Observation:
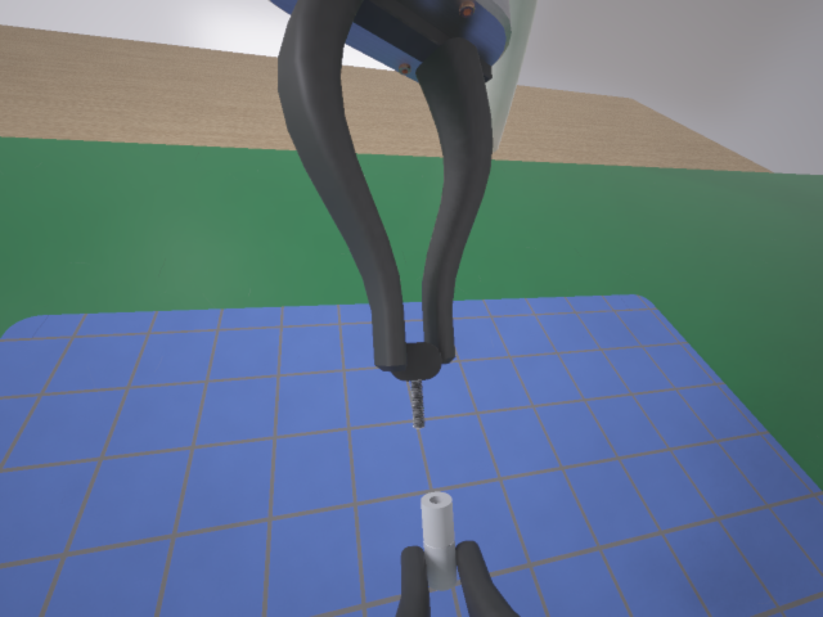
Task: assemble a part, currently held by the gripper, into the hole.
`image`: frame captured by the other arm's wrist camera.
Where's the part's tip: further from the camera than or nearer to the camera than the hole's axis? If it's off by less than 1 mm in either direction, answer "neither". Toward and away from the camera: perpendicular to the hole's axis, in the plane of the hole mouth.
further

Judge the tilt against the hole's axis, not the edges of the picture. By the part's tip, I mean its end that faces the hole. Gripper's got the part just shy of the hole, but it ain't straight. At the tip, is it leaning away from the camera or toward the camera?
Toward

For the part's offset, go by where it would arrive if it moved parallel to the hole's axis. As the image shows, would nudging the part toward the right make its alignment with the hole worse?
No
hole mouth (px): (436,499)
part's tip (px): (419,427)
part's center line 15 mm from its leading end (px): (416,379)
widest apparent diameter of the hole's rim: 14 px
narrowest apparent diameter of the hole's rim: 8 px
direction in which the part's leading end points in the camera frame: [0.06, 1.00, -0.05]
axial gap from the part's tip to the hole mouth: 20.9 mm
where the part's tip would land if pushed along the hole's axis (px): (423,493)
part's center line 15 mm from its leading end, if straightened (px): (416,379)
